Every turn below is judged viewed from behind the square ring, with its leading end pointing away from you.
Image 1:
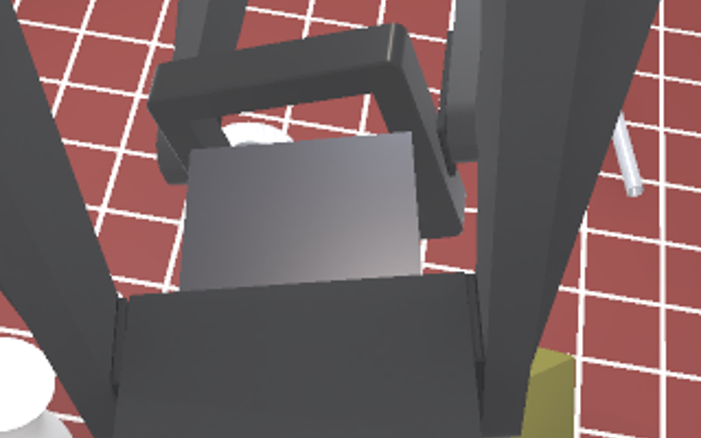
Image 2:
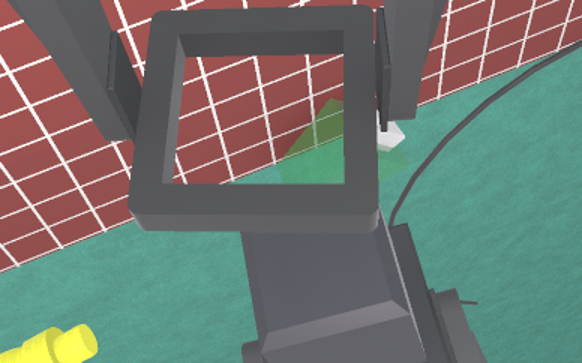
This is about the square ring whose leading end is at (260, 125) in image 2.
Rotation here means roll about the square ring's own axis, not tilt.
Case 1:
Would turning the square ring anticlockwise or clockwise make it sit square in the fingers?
Anticlockwise
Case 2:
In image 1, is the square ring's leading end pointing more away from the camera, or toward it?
Toward
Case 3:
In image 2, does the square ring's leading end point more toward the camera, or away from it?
Away
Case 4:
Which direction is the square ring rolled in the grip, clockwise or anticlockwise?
Clockwise
